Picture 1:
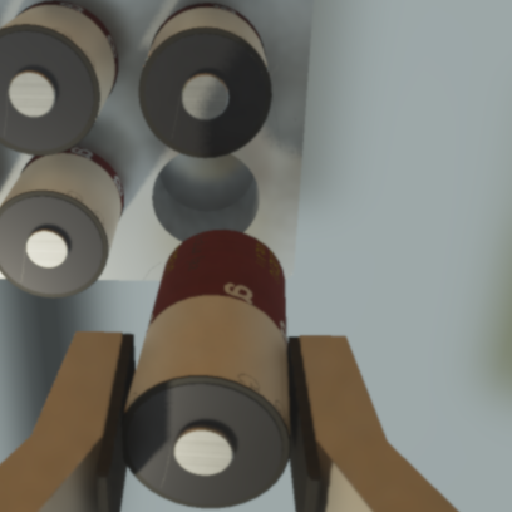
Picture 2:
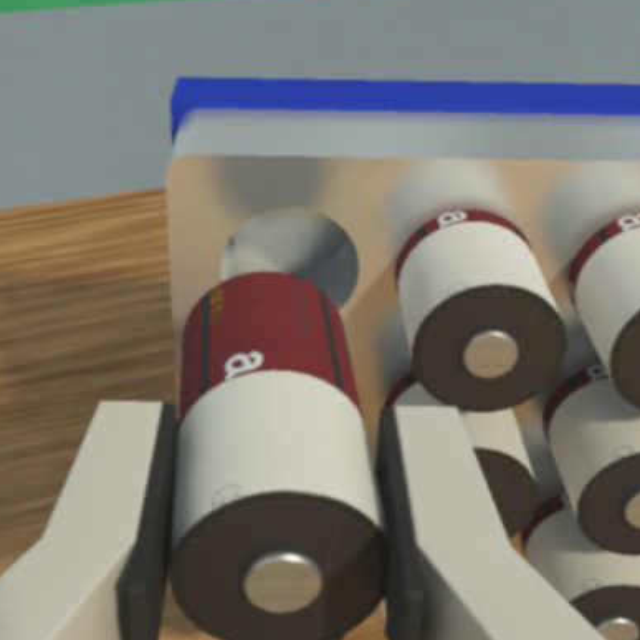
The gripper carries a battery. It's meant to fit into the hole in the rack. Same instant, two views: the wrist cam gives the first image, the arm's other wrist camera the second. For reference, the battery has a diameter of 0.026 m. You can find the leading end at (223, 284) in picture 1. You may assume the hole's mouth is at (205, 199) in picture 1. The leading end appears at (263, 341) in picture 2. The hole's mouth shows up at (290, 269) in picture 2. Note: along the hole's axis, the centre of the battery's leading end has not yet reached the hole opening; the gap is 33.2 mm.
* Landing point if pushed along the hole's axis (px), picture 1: (222, 218)
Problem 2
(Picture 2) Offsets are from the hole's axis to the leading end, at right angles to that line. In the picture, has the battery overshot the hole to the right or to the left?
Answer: It has overshot to the left.
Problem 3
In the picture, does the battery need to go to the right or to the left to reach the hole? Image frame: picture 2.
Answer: It needs to go to the right.
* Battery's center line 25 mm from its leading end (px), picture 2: (271, 440)
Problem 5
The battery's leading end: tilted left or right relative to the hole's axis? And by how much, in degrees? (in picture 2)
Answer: 4° left
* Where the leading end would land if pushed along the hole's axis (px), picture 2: (267, 245)
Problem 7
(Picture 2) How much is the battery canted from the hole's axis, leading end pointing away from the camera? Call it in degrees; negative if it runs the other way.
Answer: 0
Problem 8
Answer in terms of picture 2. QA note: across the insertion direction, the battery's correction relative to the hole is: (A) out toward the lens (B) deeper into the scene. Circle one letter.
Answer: B
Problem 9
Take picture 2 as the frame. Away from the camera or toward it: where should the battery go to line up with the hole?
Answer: Away from it
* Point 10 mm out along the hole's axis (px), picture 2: (290, 296)
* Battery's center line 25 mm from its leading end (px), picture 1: (215, 352)
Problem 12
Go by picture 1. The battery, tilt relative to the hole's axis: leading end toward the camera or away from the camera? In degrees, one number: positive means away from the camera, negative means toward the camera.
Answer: 0
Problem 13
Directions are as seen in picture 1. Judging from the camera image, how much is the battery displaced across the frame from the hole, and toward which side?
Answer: 4.3 mm toward the right
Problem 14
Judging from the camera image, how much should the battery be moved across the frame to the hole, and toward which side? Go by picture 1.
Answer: 4.3 mm toward the left
